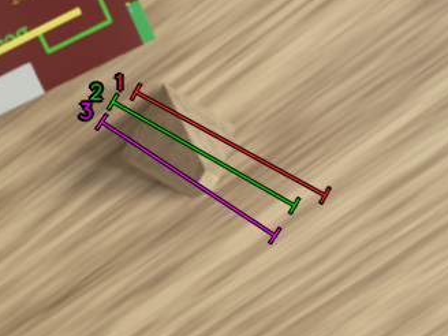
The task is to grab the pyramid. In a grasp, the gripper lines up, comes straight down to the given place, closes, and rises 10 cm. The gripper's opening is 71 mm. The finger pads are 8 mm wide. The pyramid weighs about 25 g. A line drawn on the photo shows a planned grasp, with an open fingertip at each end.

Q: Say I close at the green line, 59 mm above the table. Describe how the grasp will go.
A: It's held firmly, and lifts cleanly.
